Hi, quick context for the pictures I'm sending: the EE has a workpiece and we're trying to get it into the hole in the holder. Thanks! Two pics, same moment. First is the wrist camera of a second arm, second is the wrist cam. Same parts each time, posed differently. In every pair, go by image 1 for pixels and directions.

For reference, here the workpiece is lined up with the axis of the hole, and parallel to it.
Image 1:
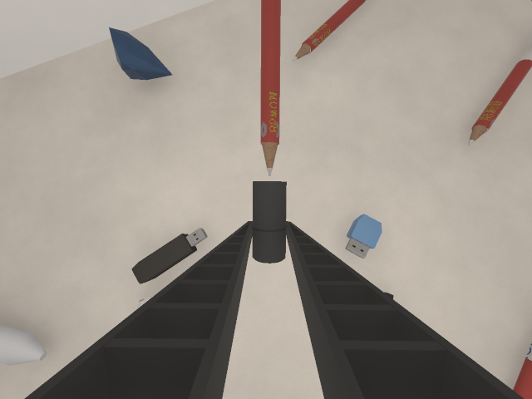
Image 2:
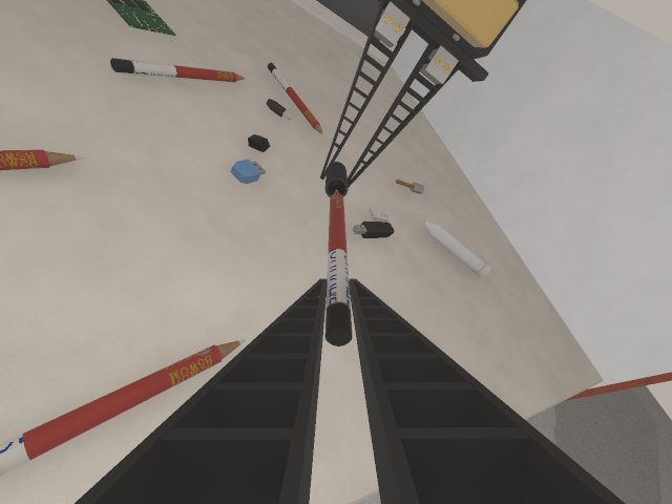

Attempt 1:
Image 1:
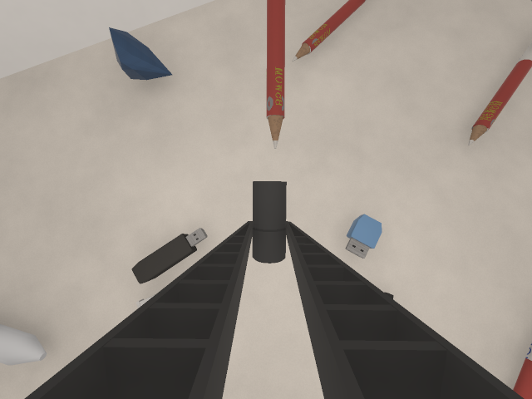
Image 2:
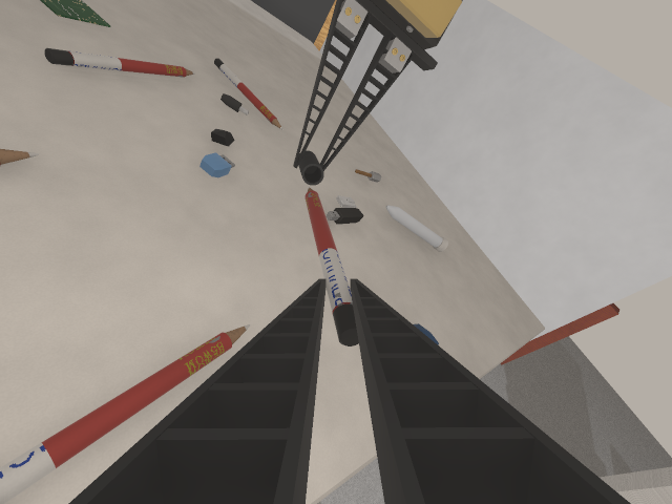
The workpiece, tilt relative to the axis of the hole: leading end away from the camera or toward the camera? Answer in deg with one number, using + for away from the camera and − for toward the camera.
-2

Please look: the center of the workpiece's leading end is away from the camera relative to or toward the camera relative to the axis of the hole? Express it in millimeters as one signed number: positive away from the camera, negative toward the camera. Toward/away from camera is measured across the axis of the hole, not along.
6.0

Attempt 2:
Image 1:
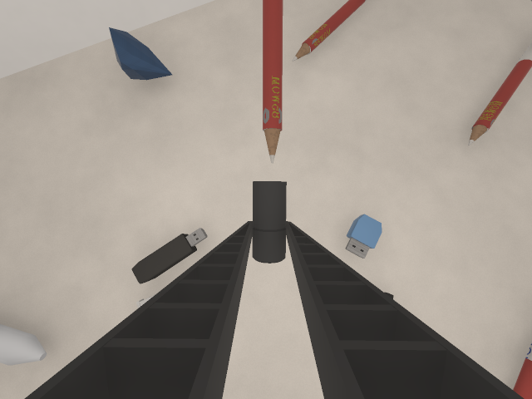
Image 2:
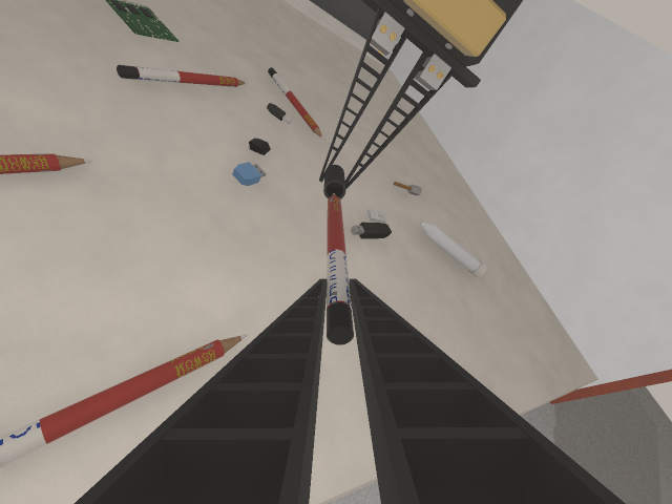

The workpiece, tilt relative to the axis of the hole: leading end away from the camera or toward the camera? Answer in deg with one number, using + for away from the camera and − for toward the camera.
2

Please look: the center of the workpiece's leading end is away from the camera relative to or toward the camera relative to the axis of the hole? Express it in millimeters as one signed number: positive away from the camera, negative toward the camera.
-0.8

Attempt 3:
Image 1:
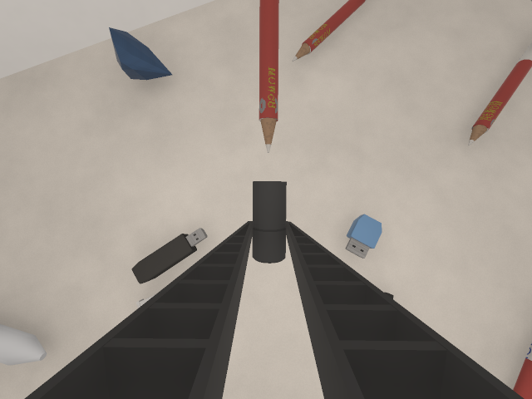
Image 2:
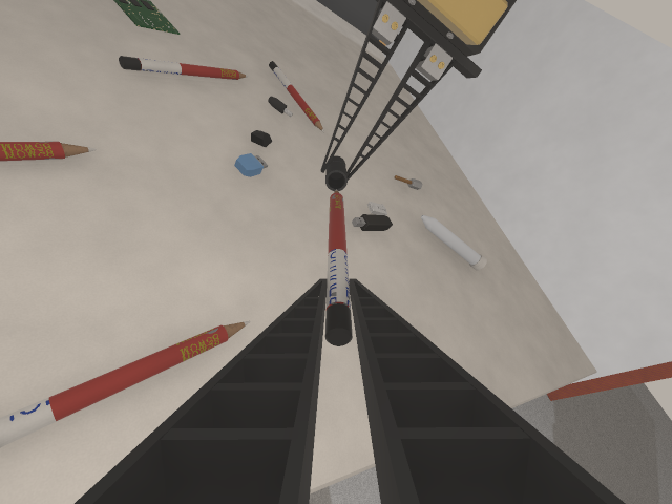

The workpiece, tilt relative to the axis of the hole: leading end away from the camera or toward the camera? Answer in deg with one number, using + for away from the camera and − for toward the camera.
0

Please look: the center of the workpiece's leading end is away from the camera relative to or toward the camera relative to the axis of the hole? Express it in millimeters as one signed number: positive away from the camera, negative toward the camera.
1.4
